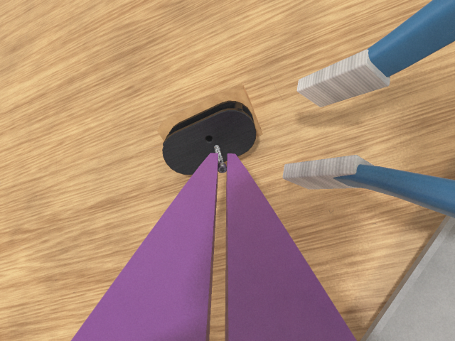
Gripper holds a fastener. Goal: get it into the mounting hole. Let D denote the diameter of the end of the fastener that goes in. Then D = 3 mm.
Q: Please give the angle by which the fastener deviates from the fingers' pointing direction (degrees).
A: 9
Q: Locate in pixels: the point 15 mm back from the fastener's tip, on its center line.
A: (220, 159)
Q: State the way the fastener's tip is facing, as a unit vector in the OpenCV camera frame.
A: [-0.15, -0.51, 0.85]
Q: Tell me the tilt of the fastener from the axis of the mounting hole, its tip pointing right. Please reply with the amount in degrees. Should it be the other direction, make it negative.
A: -9
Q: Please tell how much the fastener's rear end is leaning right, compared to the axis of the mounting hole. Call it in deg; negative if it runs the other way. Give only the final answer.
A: +9
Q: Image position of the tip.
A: (216, 147)
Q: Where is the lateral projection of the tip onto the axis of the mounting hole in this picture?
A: (208, 142)
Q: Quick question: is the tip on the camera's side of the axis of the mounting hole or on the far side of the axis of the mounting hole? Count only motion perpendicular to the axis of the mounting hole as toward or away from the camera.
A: far side
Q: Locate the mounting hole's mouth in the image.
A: (209, 139)
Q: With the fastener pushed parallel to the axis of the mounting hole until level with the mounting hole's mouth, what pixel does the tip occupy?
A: (217, 144)
